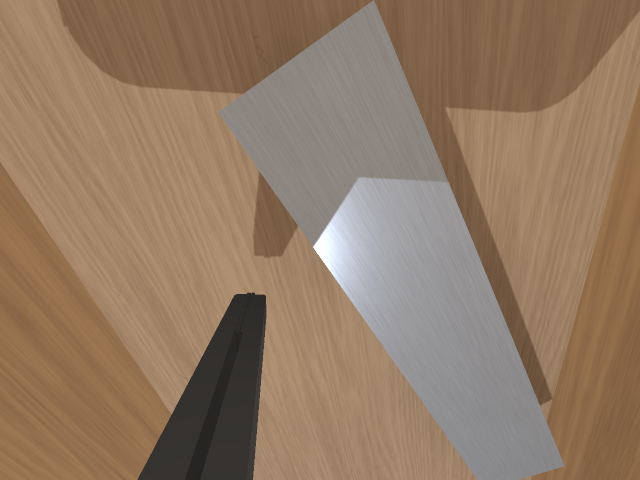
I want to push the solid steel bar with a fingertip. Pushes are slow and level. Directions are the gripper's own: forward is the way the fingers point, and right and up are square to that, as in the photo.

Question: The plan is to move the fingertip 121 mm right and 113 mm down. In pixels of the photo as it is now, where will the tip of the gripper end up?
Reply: [478, 469]

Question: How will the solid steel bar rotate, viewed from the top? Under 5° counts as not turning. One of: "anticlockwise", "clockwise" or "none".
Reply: none

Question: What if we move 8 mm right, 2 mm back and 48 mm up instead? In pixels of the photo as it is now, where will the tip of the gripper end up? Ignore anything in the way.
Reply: [271, 174]
